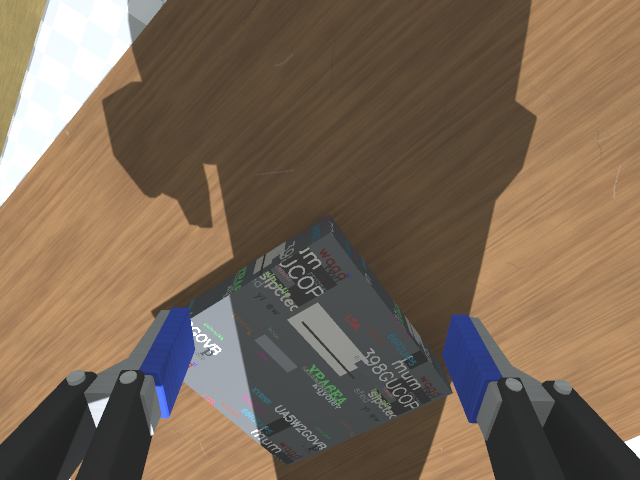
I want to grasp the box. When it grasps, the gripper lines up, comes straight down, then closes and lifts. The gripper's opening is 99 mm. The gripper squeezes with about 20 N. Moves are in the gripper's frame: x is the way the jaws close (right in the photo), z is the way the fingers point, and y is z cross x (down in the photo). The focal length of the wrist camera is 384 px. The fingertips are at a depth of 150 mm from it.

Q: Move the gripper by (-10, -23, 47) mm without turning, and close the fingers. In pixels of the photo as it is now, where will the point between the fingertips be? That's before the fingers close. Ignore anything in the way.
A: (300, 225)

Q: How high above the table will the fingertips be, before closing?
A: 8 mm

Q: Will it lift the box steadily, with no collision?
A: No.
